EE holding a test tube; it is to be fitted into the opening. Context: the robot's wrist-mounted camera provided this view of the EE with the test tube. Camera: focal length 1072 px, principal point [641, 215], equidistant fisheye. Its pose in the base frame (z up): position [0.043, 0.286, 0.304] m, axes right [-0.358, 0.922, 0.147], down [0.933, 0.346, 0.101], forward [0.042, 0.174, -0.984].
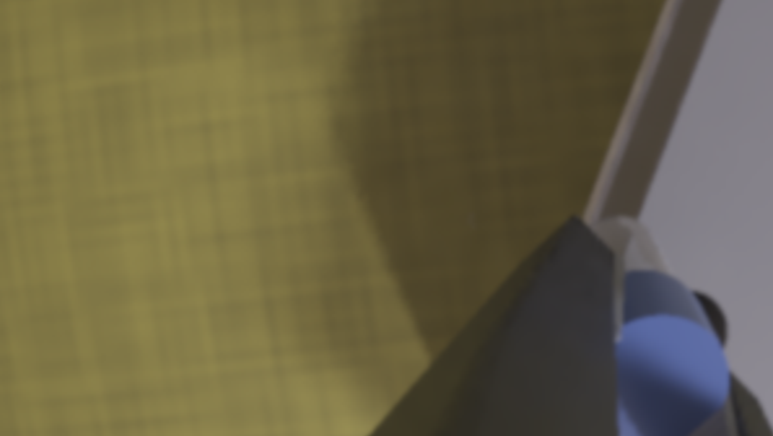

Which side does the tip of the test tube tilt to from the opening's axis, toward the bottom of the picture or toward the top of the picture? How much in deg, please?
9° up

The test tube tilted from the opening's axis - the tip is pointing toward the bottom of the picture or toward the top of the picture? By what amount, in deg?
9° up

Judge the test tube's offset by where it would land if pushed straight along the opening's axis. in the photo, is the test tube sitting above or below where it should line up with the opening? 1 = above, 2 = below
1

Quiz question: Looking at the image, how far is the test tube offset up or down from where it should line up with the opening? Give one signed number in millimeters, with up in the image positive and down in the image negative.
+11 mm

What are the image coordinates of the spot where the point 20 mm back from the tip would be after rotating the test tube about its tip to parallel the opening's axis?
[637, 281]

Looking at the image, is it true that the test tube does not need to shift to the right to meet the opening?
No

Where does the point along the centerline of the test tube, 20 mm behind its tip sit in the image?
[633, 308]

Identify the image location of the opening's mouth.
[685, 332]

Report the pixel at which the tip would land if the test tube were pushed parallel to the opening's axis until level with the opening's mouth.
[612, 252]

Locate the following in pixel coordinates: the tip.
[615, 255]

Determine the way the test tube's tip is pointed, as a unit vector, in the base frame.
[-0.15, -0.03, -0.99]

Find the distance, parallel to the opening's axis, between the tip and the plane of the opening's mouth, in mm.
4 mm

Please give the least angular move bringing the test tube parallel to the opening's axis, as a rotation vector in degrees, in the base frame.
[2, -9, 0]

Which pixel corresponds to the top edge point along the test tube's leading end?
[615, 218]

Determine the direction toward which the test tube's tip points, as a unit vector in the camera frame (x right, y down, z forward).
[-0.12, -0.25, 0.96]

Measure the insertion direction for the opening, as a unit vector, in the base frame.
[0.00, 0.00, -1.00]
